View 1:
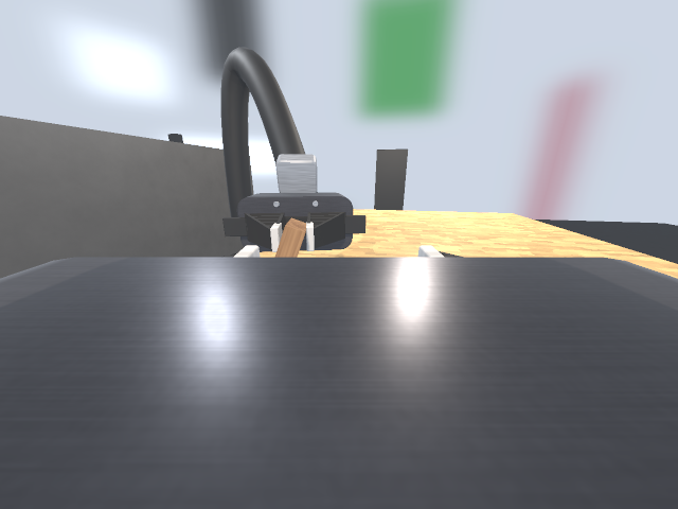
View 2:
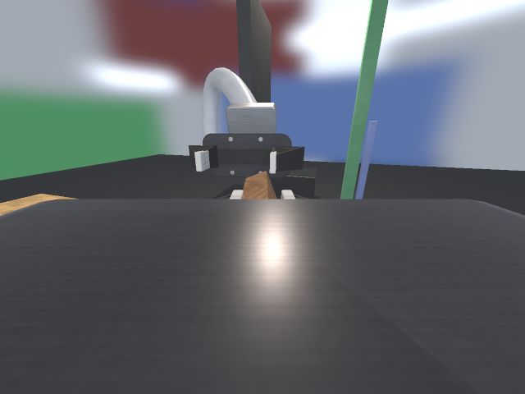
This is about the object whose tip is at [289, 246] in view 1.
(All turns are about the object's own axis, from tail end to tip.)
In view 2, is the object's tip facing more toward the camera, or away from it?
Away

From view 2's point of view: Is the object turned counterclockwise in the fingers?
Yes
